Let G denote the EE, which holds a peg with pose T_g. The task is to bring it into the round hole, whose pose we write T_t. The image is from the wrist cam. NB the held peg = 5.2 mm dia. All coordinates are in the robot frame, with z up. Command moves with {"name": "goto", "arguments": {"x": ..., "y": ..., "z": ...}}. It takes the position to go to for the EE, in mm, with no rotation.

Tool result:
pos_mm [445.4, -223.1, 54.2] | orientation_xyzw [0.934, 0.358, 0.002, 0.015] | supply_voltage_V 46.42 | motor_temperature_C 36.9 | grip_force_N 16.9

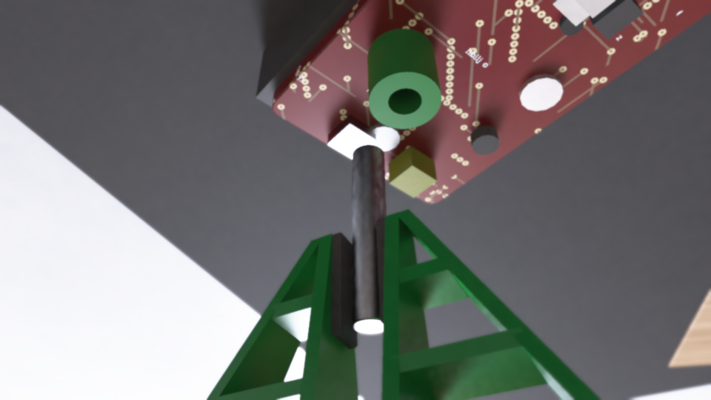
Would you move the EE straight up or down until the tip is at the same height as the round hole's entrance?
{"name": "goto", "arguments": {"x": 445.4, "y": -223.1, "z": 46.8}}
